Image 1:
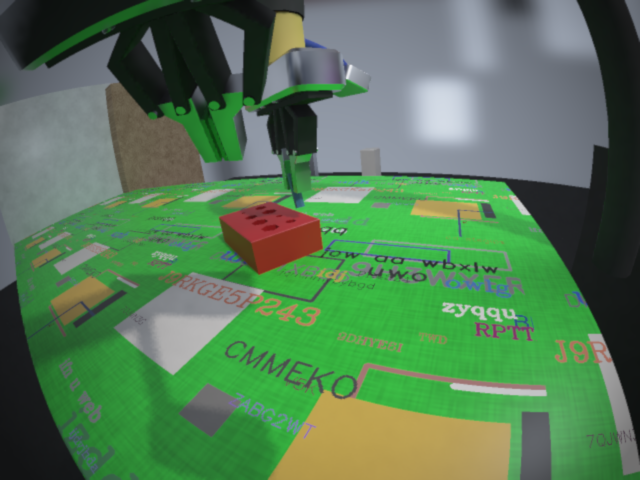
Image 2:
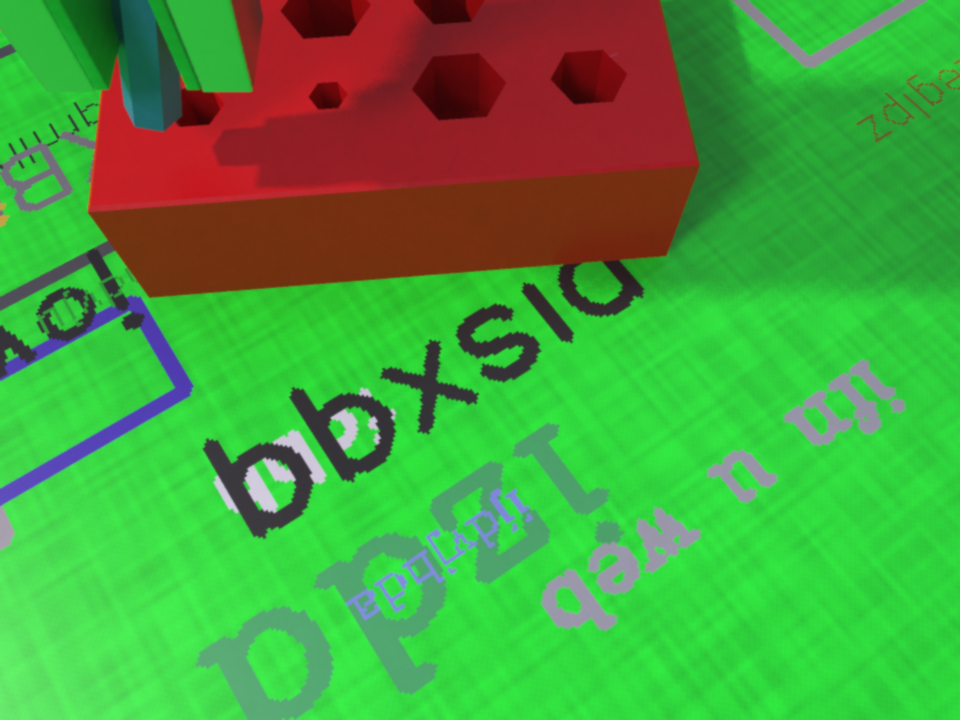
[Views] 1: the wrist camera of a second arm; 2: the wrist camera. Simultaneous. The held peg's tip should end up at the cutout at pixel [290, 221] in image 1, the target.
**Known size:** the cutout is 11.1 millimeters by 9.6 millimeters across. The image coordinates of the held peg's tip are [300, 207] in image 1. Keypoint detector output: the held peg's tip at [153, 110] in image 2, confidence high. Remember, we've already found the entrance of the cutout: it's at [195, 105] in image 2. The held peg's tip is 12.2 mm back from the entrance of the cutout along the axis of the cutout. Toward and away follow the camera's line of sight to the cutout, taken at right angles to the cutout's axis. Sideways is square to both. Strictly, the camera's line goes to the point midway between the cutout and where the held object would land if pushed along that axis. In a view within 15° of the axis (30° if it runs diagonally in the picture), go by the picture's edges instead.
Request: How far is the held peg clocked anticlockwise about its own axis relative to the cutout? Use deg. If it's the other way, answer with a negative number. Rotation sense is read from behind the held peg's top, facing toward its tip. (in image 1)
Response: -5
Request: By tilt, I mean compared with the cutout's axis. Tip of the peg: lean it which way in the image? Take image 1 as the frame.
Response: Left
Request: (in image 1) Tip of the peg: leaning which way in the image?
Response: Right
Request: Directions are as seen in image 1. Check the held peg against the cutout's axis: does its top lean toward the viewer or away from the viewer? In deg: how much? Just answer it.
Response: away, 14°
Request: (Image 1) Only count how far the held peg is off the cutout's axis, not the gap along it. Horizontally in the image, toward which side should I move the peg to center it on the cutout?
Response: The left.
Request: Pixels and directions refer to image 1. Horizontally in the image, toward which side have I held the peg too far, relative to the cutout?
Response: The right.
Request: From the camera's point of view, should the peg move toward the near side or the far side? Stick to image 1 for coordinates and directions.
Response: Toward the near side.
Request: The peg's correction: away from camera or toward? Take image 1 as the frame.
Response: Toward the camera.
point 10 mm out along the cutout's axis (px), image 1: [289, 211]
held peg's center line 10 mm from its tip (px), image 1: [297, 197]
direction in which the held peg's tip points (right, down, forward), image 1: [0.25, 0.95, 0.17]
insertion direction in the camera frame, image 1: [0.11, 0.91, 0.40]
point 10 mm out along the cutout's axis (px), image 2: [179, 68]
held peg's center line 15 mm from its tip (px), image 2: [147, 49]
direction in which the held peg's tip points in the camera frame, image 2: [-0.27, 0.41, 0.87]
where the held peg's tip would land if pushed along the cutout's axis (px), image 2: [175, 154]
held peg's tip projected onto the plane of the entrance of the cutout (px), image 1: [301, 218]
